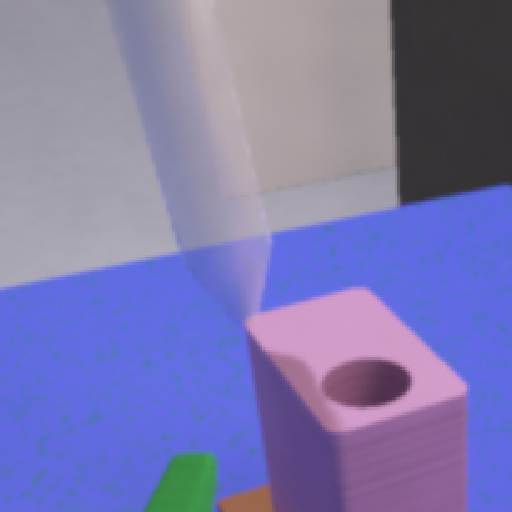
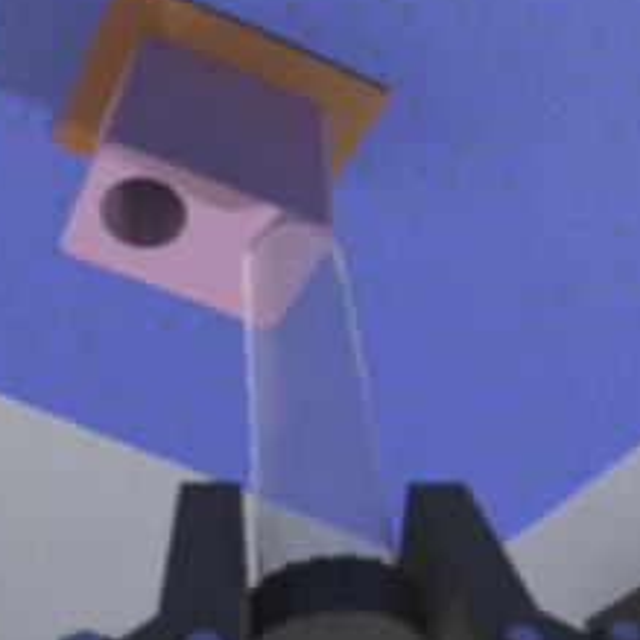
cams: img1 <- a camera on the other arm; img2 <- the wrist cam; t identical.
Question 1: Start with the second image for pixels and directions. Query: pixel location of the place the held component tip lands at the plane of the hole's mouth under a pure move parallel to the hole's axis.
(287, 202)

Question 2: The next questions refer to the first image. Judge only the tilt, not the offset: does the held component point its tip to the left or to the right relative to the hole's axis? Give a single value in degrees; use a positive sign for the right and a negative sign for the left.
6

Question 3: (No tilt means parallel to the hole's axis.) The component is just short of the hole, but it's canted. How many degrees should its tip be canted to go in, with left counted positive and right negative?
+6°

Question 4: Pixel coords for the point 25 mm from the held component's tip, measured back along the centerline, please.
(224, 239)

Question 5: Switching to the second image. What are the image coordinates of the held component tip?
(286, 219)

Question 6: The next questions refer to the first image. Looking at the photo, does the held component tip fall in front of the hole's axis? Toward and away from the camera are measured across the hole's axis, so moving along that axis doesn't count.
no

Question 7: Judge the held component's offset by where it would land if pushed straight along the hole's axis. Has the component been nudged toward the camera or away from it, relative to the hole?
Away from it

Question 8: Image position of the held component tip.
(246, 321)

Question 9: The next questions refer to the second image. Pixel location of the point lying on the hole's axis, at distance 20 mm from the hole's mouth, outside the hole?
(133, 257)

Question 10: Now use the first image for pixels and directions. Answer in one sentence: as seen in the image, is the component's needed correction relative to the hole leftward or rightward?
Its needed correction is rightward.

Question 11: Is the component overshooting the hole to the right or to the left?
left

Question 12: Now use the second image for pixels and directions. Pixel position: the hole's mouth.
(143, 213)

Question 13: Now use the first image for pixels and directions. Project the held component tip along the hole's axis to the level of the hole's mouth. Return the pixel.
(250, 347)

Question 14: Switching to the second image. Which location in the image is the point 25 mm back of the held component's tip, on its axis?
(293, 272)

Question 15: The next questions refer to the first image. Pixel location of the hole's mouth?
(366, 382)

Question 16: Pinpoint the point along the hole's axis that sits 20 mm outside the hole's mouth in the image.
(361, 316)

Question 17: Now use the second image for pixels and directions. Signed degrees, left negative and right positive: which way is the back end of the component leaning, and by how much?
+4°

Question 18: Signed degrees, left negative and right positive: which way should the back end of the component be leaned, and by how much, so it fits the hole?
-4°
